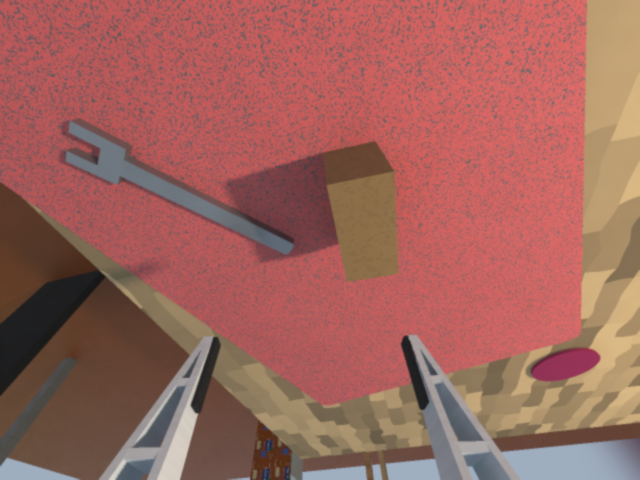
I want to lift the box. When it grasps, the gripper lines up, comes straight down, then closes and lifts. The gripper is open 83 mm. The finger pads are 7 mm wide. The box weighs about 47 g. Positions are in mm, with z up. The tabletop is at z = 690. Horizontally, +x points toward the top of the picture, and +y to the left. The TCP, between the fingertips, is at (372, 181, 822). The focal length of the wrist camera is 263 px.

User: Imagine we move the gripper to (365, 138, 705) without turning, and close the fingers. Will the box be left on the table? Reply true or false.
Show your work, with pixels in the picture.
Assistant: Open fingertips: (314, 216) and (414, 217)
Their height above the table: 15 mm
Way in: clear.
The fingers overlap it by 42 mm from their tips.
Width at the pads: 41 mm
Once gripped, the pads press on it about 15° from head-on.
Weight: about 47 g
Center of mass: (360, 212), 12 mm horizontally from the middle of where it's gripped
The pads can hold that.
Answer: false

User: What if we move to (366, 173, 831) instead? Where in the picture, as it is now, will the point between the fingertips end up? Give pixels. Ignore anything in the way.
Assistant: (330, 367)

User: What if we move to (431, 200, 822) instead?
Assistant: (249, 235)

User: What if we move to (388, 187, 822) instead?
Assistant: (297, 318)

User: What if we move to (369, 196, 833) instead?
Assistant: (278, 369)
